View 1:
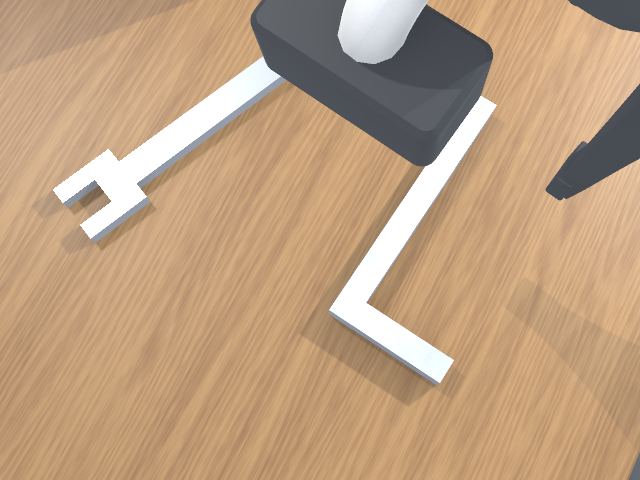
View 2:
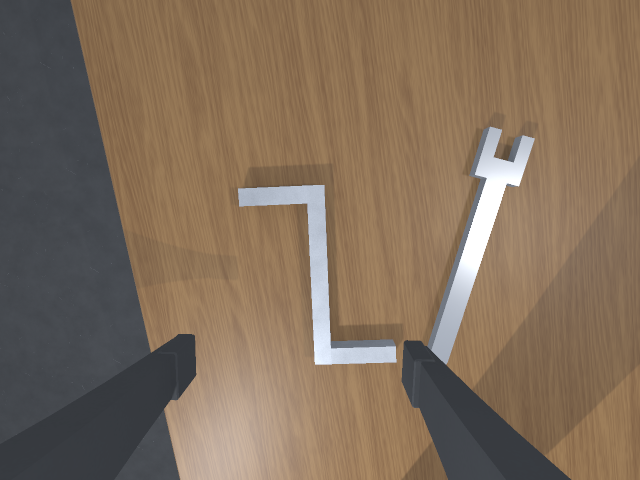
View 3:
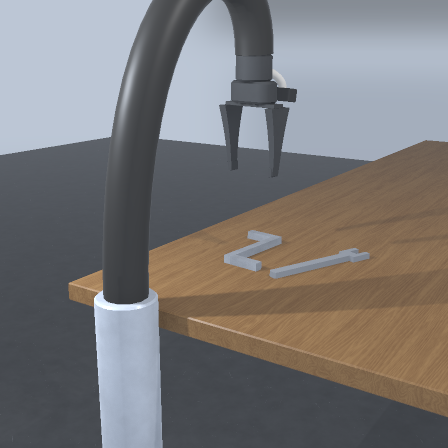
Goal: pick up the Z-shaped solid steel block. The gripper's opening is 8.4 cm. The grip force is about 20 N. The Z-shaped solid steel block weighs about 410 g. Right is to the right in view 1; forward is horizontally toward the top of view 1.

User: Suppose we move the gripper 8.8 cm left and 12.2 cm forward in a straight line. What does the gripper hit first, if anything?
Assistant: Nothing
